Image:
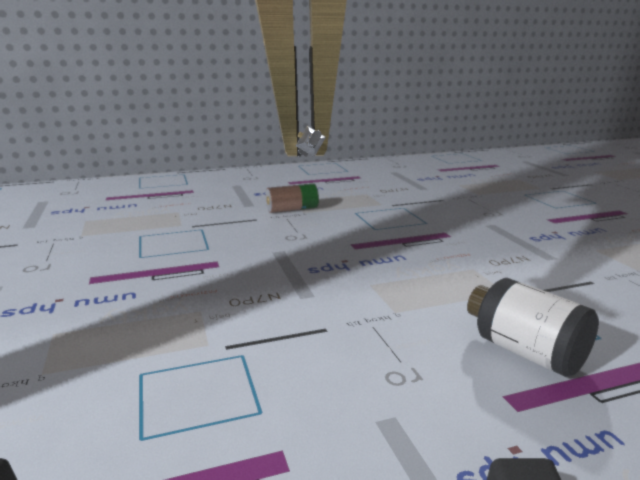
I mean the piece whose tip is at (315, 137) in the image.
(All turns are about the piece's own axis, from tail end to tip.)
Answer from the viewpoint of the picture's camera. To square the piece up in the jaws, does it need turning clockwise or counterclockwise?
counterclockwise
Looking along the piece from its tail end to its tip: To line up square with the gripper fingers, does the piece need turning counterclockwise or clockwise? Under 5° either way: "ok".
clockwise
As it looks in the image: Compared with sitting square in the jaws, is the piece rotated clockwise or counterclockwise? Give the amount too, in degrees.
clockwise, 32°
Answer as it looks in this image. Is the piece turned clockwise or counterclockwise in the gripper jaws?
clockwise
